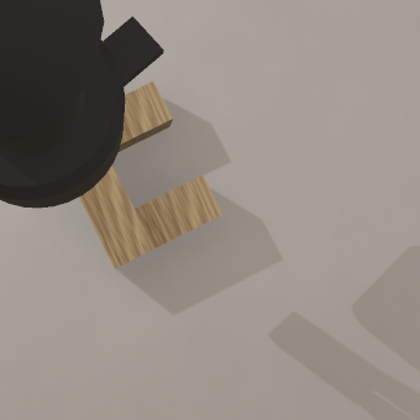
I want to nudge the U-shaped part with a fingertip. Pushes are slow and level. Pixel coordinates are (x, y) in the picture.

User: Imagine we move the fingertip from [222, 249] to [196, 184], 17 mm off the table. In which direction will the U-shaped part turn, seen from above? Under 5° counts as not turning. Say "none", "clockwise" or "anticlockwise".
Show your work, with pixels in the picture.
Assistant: In the picture, it goes mostly up.
The center of mass is at [126, 179].
The push's line passes right of the center of mass.
Pushing up, right of the center of mass, turns it counterclockwise.
Answer: anticlockwise
